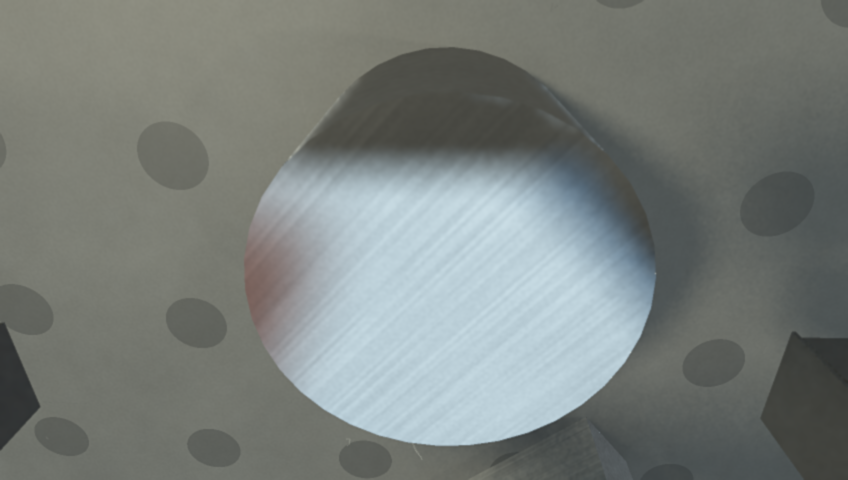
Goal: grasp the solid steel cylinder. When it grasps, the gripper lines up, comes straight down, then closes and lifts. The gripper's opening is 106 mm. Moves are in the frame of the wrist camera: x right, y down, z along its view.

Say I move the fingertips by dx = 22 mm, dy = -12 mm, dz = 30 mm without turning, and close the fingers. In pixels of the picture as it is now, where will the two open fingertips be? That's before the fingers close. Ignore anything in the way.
[246, 272] and [786, 276]

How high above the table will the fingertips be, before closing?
30 mm

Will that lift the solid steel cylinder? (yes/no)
yes
